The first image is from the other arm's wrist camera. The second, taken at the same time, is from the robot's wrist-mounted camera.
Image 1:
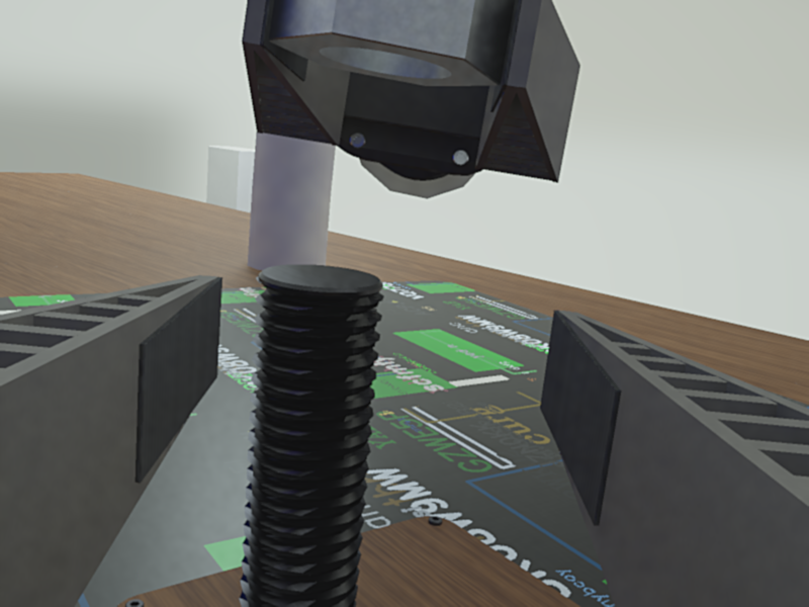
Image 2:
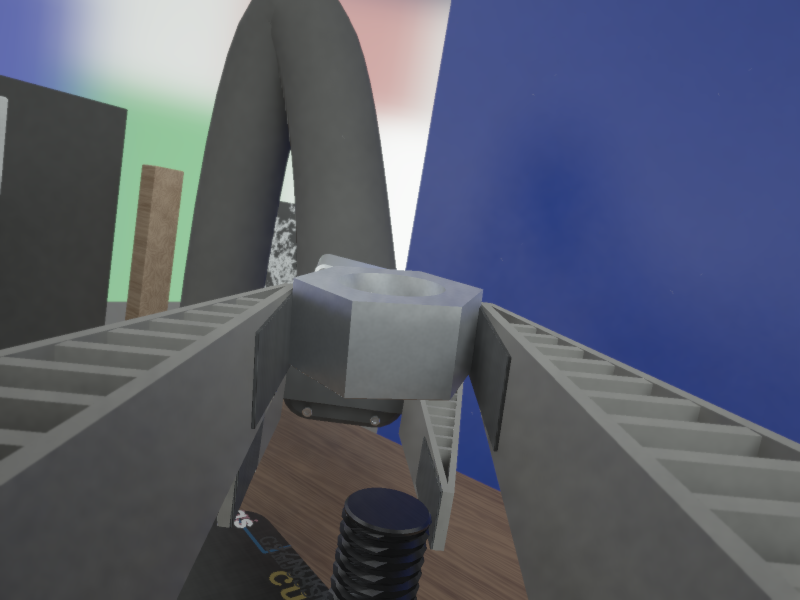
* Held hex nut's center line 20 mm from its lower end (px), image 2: (391, 285)
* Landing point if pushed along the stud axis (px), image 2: (357, 521)
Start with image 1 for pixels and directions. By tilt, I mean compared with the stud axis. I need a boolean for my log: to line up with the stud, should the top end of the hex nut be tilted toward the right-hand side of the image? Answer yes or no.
no
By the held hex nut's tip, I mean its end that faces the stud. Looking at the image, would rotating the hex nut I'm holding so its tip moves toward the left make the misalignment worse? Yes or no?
Yes
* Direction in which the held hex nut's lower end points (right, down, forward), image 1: [-0.16, 0.98, 0.12]
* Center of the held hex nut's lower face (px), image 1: (385, 63)
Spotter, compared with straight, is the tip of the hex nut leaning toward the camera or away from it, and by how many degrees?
Toward the camera, 4.9°
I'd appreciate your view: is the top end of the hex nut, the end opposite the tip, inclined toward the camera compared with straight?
No
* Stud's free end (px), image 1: (321, 275)
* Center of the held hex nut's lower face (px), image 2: (383, 367)
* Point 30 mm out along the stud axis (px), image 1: (333, 109)
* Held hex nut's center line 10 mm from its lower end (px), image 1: (394, 8)
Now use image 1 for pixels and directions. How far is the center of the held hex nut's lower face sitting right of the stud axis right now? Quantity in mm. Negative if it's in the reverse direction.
+8.8
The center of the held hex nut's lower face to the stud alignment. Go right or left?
Left
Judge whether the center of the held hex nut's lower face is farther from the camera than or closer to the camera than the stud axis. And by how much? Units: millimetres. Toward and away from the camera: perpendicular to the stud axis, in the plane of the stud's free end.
Farther, 8.6 mm
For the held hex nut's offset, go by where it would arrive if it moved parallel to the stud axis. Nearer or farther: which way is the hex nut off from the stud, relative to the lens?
Farther
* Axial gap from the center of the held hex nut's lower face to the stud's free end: 39.3 mm
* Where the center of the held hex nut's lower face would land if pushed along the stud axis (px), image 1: (368, 270)
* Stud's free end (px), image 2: (388, 507)
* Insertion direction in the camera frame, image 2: [-0.17, 0.98, 0.13]
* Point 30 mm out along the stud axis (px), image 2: (407, 398)
